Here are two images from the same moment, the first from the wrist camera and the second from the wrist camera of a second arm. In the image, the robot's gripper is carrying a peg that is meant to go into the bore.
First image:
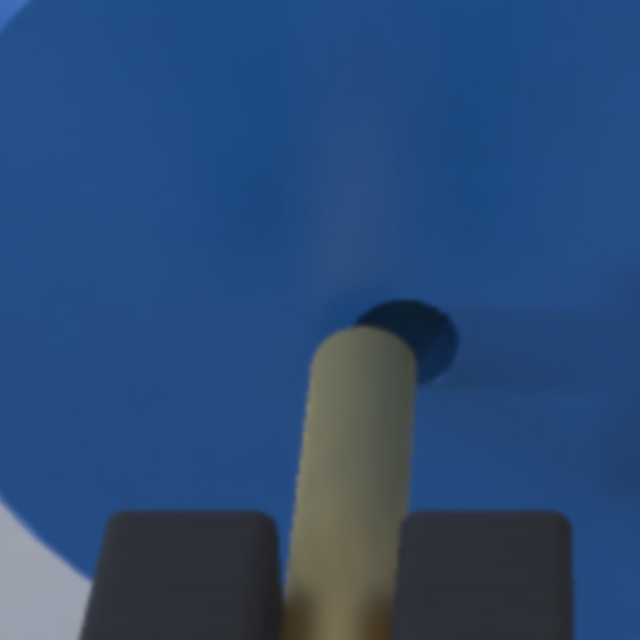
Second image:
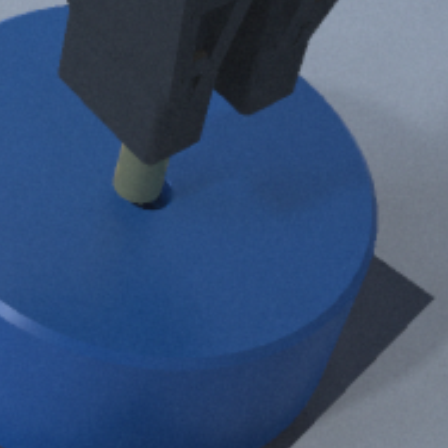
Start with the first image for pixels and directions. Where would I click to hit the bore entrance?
(404, 346)
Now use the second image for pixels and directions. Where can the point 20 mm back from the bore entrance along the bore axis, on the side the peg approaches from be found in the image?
(181, 78)
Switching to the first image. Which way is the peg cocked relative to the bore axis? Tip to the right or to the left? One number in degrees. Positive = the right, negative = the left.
2
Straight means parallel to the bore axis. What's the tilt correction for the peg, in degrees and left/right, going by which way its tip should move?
2° left
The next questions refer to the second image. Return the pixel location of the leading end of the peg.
(136, 186)
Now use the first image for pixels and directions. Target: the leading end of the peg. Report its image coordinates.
(364, 365)
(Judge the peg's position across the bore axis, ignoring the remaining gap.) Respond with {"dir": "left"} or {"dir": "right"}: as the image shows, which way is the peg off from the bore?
{"dir": "left"}
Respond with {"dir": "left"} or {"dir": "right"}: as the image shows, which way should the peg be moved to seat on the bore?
{"dir": "right"}
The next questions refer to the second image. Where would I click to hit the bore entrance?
(148, 189)
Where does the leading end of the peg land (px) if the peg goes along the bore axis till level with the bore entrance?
(134, 196)
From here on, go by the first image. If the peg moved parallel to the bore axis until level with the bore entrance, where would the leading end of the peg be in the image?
(365, 346)
